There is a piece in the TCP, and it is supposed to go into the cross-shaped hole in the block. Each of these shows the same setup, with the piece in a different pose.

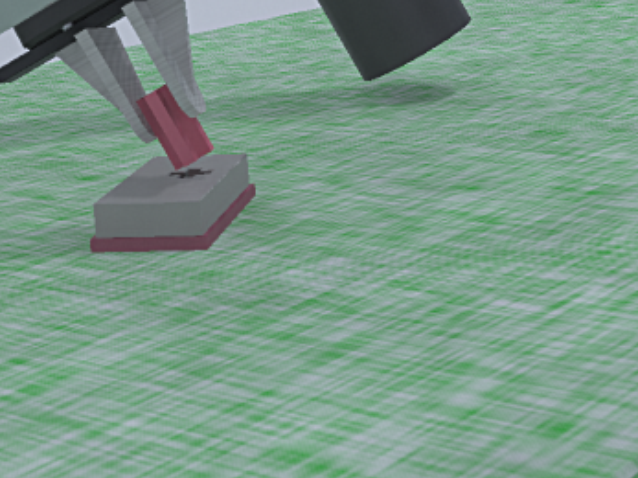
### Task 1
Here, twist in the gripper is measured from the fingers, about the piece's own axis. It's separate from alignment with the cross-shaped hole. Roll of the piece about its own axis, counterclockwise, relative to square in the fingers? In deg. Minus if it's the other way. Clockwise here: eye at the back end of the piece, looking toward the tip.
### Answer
0

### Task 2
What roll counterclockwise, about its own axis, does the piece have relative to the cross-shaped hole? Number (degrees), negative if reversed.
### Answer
0
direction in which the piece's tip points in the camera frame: [0.50, 0.87, 0.06]

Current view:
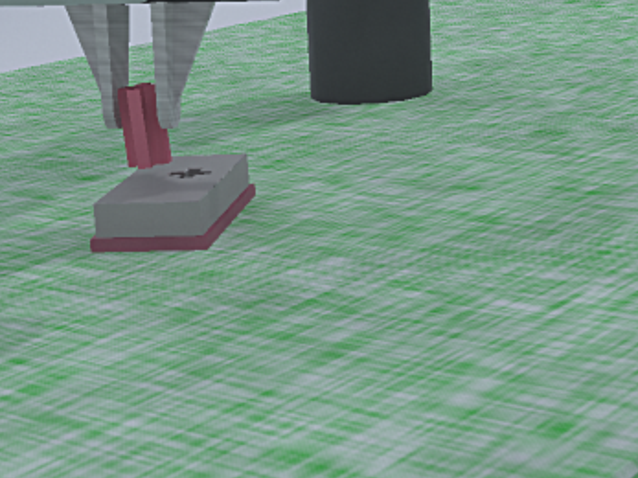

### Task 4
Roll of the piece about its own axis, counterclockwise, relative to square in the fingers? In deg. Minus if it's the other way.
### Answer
0

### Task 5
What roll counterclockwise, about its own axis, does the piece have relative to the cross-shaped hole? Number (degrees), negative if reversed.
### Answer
0
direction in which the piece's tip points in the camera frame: [0.13, 0.98, 0.14]

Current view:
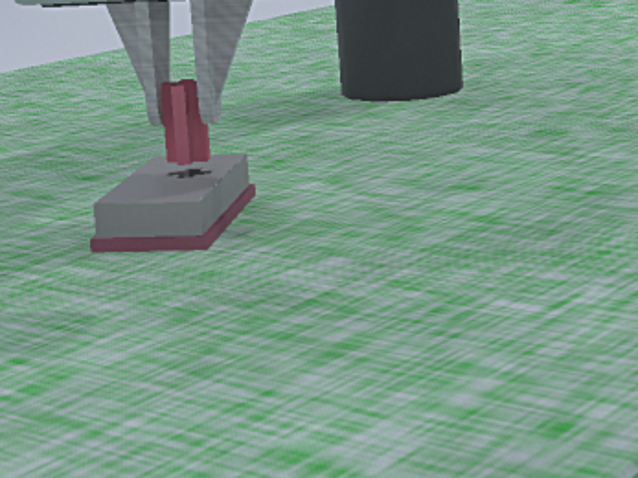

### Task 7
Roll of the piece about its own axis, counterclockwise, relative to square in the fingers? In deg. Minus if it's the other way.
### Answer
0

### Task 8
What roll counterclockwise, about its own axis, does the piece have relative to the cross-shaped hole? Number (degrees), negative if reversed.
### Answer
0
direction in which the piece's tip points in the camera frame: [0.07, 0.99, 0.16]

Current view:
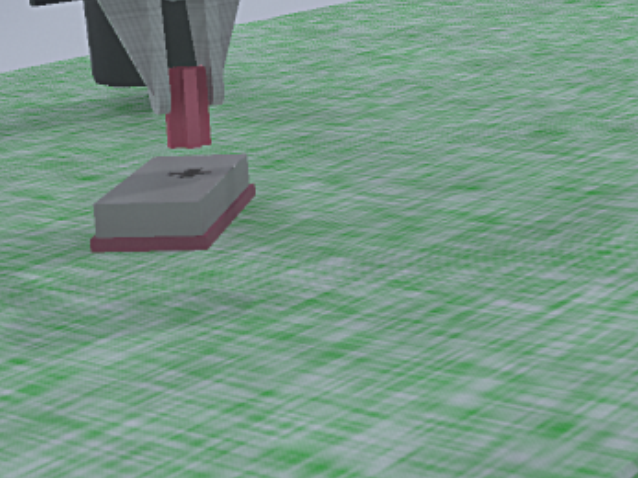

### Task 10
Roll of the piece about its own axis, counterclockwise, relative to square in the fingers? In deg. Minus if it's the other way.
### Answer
0

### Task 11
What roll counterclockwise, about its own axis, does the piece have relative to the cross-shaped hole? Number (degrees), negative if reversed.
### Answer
29
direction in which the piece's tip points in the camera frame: [0.06, 0.99, 0.10]

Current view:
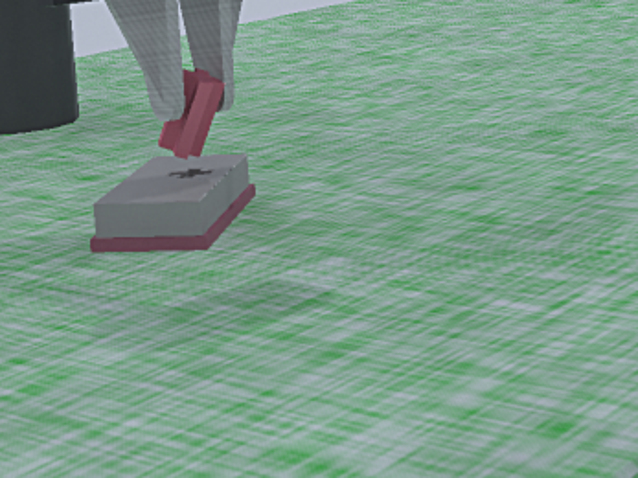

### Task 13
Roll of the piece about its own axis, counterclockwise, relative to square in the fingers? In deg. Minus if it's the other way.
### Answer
-25

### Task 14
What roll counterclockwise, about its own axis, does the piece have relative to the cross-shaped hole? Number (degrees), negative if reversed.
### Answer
22
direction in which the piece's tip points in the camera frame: [-0.33, 0.90, 0.27]

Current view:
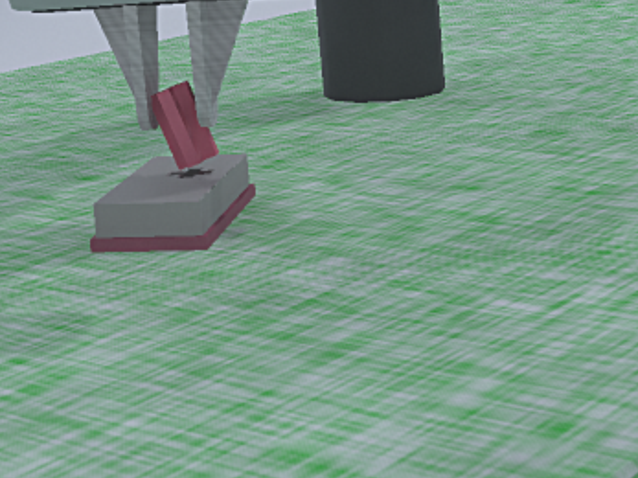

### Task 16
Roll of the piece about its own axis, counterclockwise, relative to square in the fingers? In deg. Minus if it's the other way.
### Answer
0

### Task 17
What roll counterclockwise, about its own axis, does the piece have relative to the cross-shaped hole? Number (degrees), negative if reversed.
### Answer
2
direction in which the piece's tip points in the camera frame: [0.40, 0.92, 0.07]

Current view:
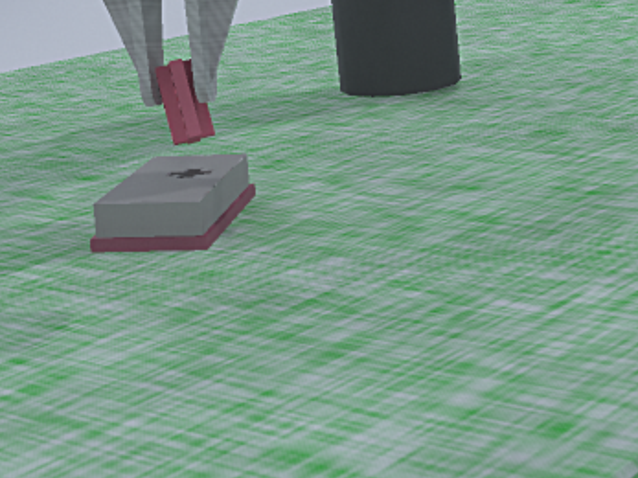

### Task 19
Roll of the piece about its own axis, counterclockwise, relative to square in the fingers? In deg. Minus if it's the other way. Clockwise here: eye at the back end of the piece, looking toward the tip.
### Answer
18

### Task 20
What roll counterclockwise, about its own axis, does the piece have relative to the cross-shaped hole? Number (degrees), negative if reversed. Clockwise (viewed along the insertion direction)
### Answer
20
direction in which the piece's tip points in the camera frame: [0.26, 0.95, -0.16]

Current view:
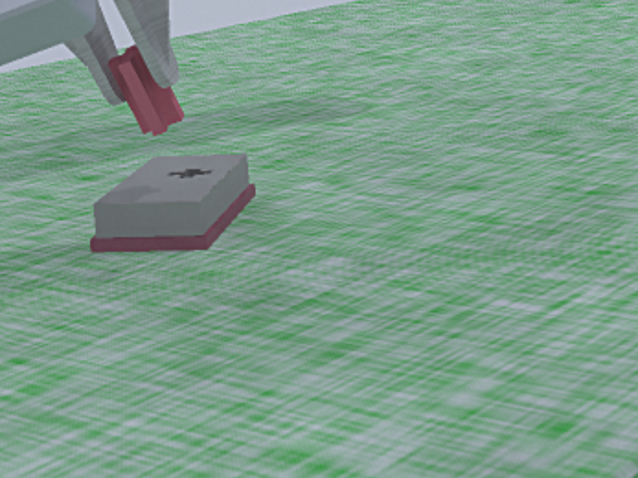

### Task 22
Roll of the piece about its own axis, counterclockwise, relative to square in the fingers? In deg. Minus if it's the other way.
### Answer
0

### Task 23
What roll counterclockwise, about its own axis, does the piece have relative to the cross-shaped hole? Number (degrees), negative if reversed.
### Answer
0
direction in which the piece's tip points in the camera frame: [0.40, 0.85, 0.36]
